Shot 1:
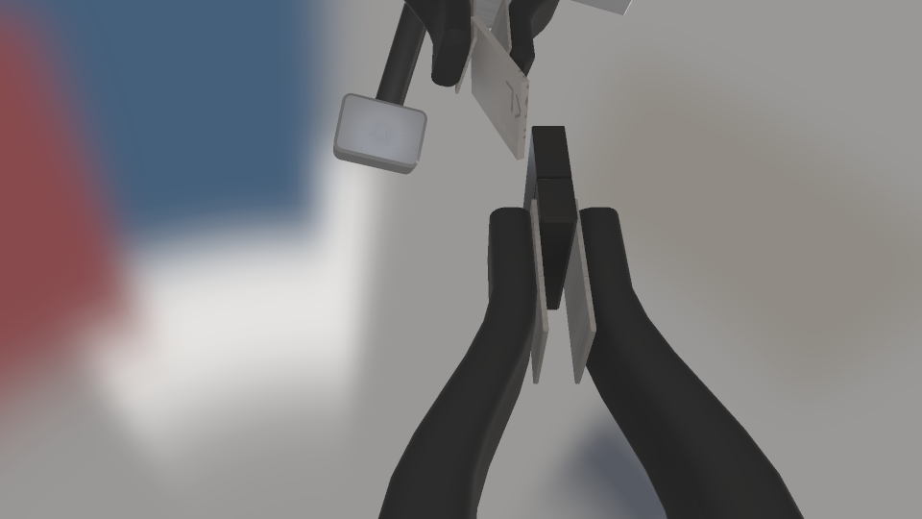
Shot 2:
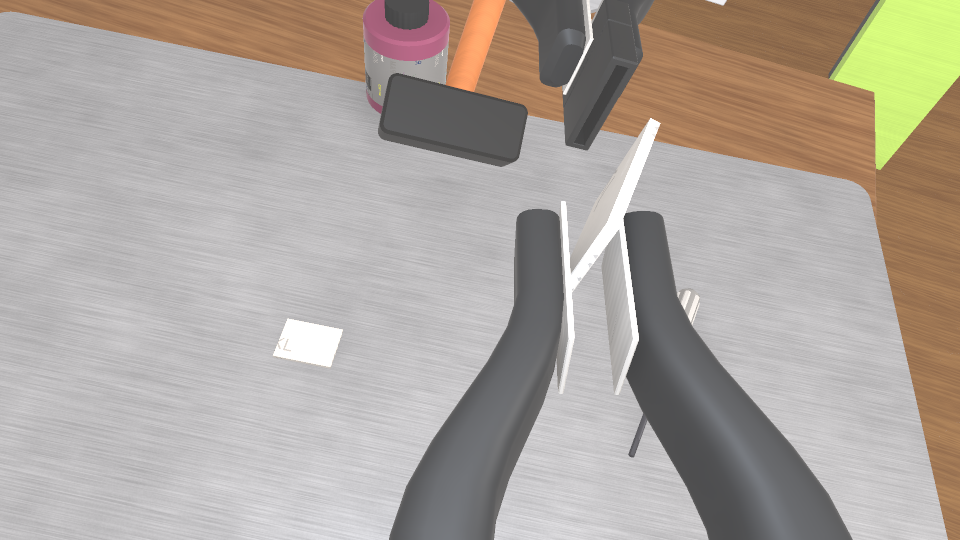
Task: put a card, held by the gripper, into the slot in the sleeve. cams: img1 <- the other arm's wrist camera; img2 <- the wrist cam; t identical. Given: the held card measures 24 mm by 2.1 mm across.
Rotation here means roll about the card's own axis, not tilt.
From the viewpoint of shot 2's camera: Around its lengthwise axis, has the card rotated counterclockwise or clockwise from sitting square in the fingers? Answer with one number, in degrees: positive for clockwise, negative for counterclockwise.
+19

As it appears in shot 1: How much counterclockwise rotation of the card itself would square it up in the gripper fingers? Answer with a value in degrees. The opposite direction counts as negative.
-19
